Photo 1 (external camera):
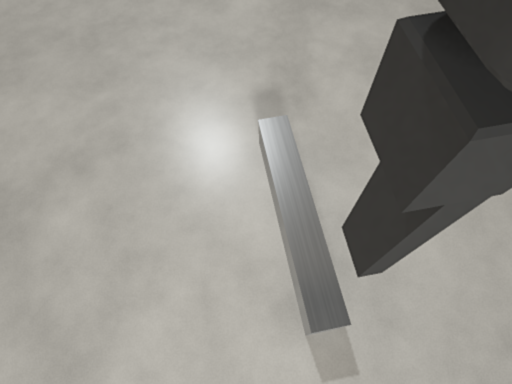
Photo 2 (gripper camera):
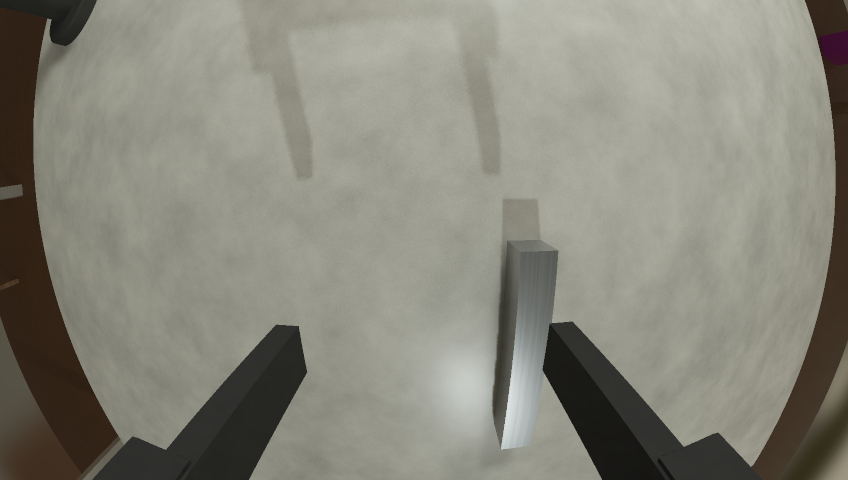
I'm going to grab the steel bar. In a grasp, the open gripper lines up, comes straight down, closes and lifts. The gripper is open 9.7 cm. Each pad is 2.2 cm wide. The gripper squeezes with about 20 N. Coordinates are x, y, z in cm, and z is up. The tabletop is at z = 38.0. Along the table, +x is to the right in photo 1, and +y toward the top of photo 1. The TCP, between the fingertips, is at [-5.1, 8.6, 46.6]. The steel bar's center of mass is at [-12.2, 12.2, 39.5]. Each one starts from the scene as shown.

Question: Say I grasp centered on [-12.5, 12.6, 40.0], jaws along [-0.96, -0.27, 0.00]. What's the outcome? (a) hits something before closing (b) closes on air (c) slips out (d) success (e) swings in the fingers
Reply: d

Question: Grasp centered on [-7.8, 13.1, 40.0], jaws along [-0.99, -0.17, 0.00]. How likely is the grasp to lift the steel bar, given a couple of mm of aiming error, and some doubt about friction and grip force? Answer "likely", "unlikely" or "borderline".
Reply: unlikely

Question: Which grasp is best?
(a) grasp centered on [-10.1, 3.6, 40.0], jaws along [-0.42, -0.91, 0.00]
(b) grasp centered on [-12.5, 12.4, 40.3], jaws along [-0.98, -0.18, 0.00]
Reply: (b)

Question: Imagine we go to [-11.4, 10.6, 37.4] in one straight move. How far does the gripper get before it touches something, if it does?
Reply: About 10.7 cm

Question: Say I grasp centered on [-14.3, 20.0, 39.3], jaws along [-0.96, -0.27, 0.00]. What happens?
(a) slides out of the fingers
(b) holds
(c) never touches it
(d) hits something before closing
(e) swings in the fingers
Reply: e

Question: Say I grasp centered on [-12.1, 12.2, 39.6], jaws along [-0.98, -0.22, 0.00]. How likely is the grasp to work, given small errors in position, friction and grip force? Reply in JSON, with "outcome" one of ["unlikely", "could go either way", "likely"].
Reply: {"outcome": "likely"}

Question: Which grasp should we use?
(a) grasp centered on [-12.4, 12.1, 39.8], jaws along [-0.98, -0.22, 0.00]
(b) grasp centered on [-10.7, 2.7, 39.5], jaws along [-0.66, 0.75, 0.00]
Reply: (a)

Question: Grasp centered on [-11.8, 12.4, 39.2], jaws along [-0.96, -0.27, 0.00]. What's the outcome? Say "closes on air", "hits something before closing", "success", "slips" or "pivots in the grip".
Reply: success

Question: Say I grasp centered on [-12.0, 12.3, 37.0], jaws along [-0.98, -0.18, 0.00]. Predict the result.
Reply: A finger hits the table on the way in.

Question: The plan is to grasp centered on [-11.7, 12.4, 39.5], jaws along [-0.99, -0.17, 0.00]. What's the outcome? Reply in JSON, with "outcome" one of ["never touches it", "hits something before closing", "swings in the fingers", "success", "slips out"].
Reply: {"outcome": "success"}
